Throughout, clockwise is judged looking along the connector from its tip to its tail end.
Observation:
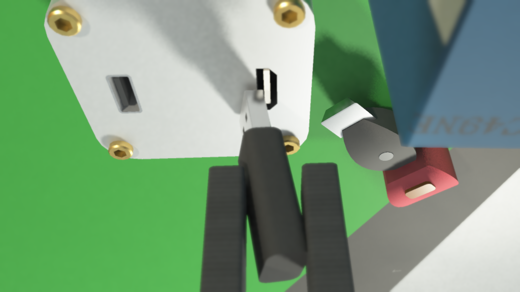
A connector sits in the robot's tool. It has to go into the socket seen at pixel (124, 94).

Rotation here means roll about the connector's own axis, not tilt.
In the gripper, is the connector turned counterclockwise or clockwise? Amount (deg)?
counterclockwise, 10°

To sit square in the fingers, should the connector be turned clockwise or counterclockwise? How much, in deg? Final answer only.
clockwise, 10°
